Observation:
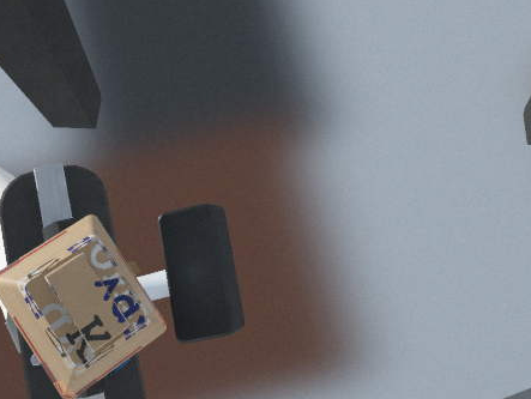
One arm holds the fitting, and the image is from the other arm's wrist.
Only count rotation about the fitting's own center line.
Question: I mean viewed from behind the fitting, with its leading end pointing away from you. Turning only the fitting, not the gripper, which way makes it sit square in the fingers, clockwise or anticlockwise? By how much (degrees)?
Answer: 22° anticlockwise
